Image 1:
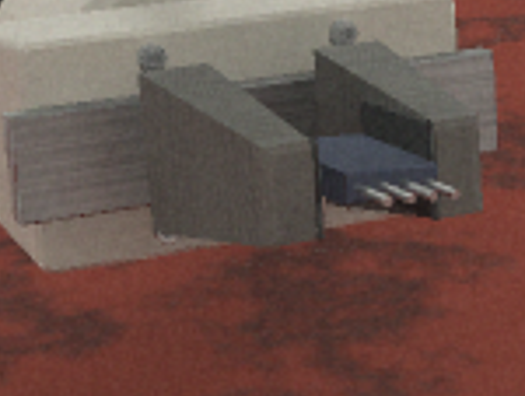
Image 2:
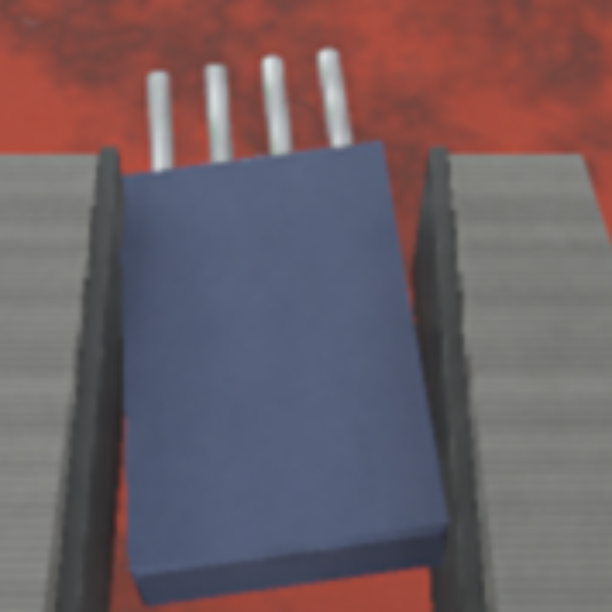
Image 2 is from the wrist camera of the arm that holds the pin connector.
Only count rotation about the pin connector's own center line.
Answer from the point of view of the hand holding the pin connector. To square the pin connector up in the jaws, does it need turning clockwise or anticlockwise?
Clockwise
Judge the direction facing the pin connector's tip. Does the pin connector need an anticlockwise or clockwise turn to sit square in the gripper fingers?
Anticlockwise
